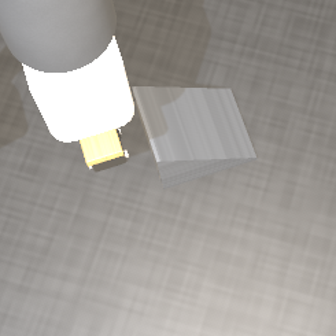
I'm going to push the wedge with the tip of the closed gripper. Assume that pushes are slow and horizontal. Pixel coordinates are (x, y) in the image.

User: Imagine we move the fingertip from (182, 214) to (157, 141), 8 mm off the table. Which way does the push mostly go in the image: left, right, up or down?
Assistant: up

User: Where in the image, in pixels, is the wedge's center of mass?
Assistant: (182, 133)

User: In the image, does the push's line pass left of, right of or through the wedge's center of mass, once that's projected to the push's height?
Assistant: Left of it

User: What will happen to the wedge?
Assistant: It slides, and turns clockwise by about 35° (seen from above).
